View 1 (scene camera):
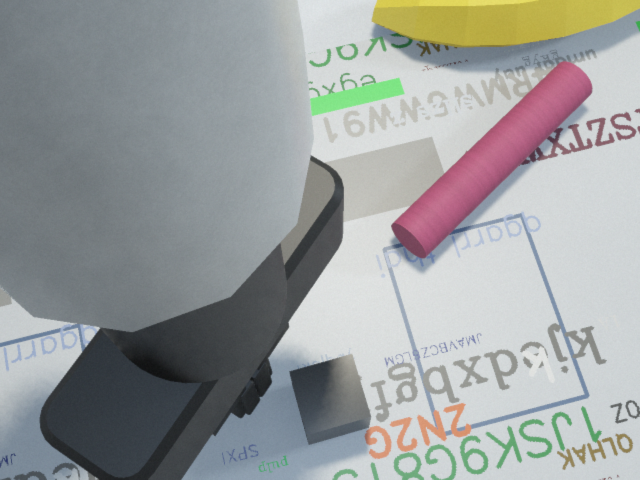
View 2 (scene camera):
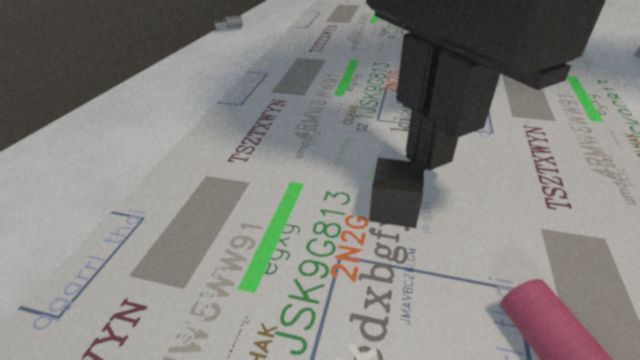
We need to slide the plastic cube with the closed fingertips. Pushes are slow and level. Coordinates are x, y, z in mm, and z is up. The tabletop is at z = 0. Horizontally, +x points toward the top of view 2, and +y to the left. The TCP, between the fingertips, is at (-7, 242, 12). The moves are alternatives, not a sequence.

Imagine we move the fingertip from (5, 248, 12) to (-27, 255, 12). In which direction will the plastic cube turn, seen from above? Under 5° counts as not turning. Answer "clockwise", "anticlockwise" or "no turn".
clockwise

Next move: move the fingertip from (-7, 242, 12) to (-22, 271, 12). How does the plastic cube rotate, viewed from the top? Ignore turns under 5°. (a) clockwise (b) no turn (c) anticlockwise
c

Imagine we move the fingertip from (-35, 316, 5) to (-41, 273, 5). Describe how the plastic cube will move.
It slides, and turns counterclockwise by about 35° (seen from above).

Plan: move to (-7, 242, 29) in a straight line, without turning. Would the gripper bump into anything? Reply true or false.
false

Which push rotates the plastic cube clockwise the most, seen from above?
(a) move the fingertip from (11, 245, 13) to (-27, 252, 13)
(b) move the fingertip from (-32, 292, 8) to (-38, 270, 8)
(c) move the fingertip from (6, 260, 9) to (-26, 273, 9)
(a)

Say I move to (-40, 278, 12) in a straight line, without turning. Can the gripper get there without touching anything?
No

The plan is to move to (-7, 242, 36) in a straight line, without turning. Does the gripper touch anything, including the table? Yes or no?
No

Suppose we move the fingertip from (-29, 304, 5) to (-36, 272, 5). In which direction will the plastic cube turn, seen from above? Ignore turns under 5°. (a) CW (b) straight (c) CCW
c

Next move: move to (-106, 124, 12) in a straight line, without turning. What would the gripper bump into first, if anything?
Nothing

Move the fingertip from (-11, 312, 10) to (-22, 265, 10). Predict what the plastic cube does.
It slides, and turns clockwise by about 50° (seen from above).

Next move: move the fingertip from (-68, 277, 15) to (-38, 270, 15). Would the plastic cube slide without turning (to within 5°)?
No
